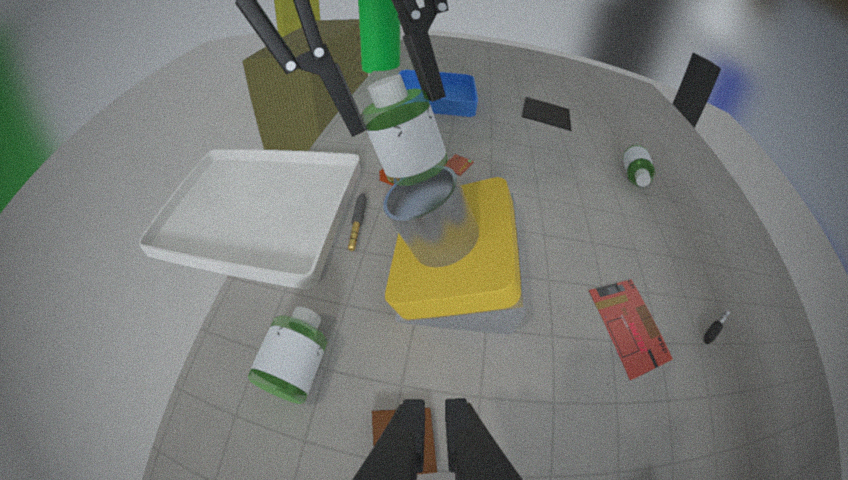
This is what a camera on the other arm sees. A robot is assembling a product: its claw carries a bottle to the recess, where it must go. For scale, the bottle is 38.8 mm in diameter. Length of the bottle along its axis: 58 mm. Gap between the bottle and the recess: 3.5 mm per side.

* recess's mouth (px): (419, 190)
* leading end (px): (418, 169)
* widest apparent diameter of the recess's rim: 73 px
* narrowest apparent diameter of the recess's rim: 40 px
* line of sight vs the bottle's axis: 64 deg
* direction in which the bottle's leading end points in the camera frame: [0.31, 0.74, 0.60]
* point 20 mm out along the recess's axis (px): (405, 166)
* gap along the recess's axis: 12 mm
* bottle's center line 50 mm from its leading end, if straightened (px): (381, 100)
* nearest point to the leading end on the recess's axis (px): (410, 176)
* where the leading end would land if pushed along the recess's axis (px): (426, 184)

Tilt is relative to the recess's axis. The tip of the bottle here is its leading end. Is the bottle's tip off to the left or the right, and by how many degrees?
The left, 6°

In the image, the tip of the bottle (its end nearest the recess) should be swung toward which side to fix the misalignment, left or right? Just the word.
right

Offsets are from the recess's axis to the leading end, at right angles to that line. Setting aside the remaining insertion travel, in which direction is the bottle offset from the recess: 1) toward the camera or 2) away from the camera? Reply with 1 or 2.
2

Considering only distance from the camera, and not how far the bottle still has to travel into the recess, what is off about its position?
It is too far from the camera

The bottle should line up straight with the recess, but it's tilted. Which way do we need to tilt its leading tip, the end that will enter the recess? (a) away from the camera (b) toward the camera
a

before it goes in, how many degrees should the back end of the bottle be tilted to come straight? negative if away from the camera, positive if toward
+4°
